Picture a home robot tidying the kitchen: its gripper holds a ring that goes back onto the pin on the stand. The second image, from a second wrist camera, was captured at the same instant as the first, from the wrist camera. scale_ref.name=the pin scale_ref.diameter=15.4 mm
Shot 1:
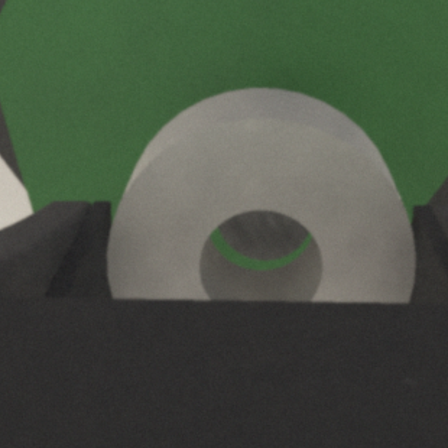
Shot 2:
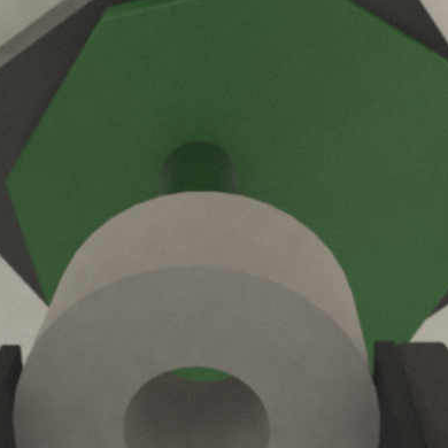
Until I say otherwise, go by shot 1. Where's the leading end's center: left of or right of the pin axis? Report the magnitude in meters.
Left, 0.0003 m
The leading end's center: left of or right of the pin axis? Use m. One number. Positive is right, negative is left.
-0.0003
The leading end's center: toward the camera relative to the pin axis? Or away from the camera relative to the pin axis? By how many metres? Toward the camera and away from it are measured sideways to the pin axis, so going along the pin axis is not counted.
Toward, 0.0003 m
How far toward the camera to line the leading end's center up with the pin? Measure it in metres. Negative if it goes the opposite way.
-0.0003
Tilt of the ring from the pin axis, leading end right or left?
Left
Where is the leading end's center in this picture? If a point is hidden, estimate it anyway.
[261, 220]
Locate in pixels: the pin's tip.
[263, 216]
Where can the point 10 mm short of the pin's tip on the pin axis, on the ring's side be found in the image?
[258, 239]
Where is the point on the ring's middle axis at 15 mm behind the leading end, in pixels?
[260, 258]
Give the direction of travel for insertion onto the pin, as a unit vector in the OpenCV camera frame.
[0.09, -0.32, 0.94]
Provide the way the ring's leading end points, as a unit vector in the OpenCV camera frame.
[0.02, -0.32, 0.95]
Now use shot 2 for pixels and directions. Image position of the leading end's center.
[205, 329]
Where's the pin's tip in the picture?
[202, 315]
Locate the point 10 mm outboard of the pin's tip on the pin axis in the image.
[204, 361]
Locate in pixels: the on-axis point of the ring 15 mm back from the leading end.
[198, 408]
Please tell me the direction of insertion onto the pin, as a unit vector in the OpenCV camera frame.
[-0.07, -0.24, 0.97]
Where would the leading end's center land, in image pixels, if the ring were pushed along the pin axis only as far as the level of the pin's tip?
[204, 317]
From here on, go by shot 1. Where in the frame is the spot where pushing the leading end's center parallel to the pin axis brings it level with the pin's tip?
[262, 214]
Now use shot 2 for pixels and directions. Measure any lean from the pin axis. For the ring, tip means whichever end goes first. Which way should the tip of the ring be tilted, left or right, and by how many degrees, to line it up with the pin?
Left, 4 degrees
